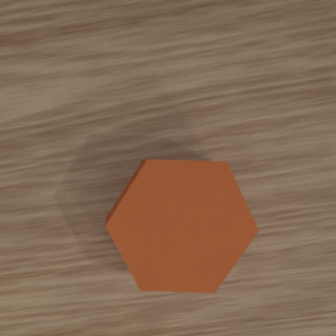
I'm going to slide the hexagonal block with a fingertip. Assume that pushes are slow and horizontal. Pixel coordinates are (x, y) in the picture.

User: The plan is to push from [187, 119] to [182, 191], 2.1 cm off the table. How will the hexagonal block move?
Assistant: It slides along with almost no turn.
